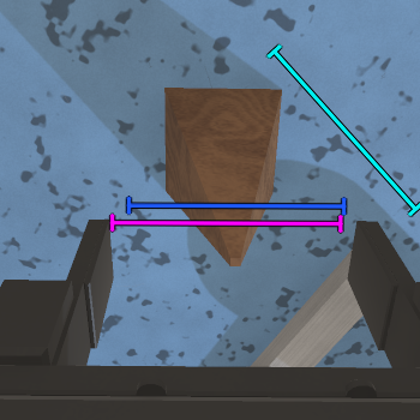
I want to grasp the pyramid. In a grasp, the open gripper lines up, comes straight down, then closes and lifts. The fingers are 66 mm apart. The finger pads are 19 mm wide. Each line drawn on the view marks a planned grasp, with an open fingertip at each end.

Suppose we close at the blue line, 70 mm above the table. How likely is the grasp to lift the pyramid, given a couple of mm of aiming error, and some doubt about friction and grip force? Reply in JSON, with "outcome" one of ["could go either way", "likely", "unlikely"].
{"outcome": "likely"}
